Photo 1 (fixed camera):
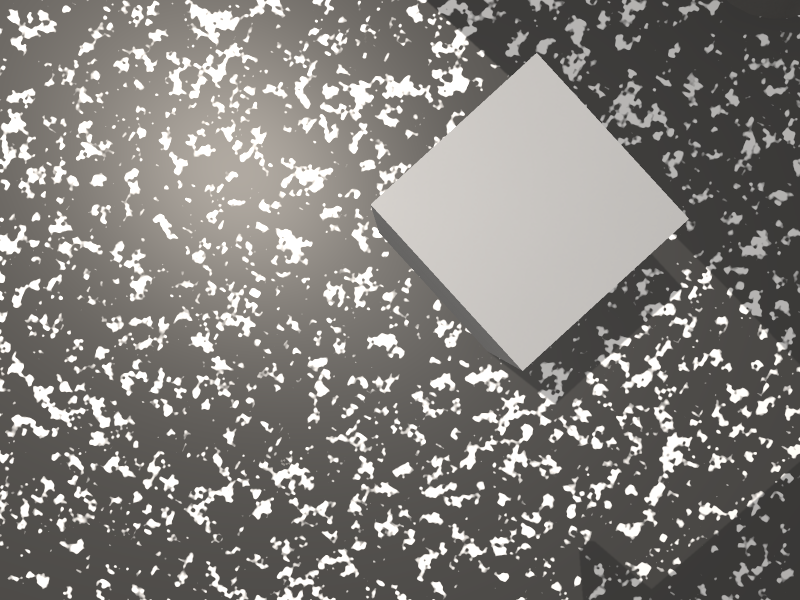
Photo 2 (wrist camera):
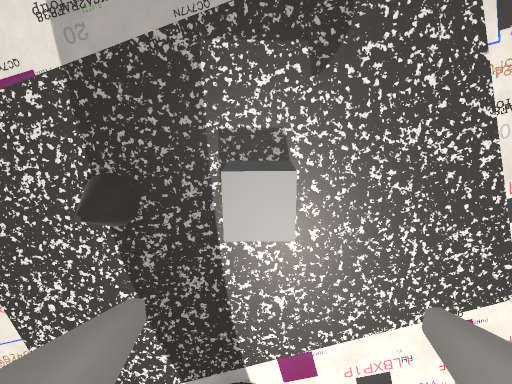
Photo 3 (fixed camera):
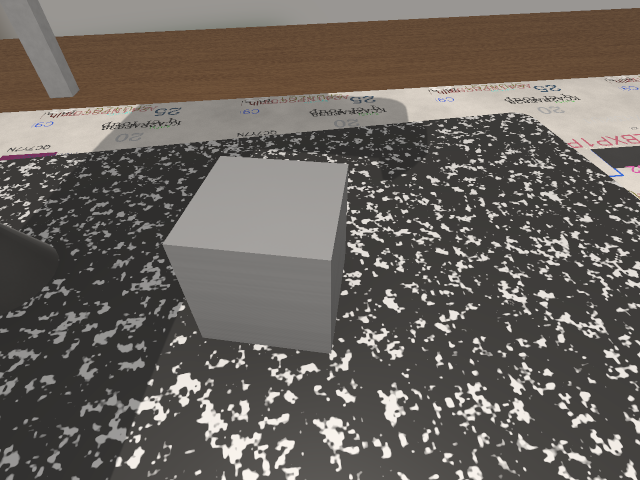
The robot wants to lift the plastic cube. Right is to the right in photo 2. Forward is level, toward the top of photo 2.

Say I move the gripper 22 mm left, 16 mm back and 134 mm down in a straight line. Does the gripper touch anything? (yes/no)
no
